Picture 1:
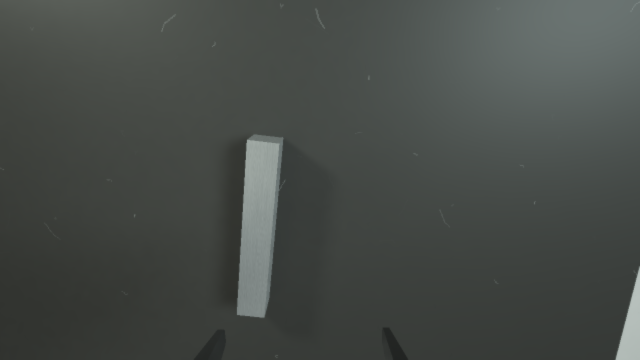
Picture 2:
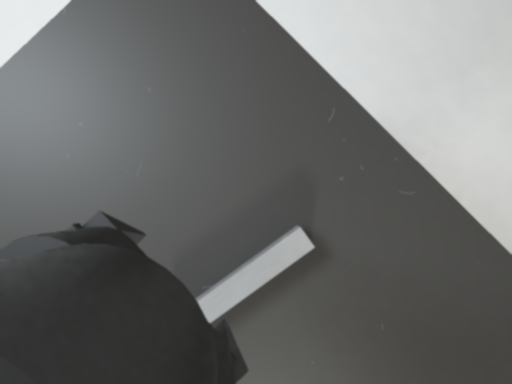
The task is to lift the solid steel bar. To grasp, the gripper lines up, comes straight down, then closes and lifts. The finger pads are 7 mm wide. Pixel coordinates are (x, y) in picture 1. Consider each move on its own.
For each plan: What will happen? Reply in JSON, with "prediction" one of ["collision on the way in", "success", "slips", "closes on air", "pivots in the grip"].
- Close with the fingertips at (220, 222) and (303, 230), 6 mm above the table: {"prediction": "success"}
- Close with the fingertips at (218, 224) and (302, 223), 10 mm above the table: {"prediction": "success"}
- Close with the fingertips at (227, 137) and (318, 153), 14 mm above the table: {"prediction": "pivots in the grip"}
